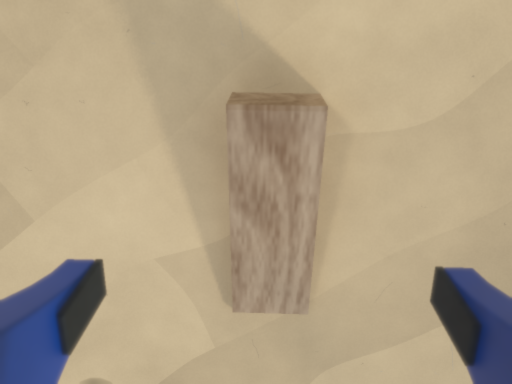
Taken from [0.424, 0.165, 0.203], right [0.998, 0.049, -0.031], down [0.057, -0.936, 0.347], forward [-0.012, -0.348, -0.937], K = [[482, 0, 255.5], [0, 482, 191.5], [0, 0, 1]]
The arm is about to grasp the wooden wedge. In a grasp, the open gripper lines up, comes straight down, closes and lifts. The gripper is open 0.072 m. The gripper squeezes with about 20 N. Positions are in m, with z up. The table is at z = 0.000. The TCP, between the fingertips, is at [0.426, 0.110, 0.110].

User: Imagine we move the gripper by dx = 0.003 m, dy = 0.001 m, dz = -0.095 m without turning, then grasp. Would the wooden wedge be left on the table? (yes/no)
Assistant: no

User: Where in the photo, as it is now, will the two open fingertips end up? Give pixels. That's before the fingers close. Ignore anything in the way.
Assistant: [187, 154] and [365, 157]

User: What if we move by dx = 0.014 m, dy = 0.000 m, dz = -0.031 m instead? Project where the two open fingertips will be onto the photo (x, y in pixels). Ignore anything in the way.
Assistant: [188, 222] and [445, 227]

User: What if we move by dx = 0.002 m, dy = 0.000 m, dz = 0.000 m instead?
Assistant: [113, 276] and [440, 284]
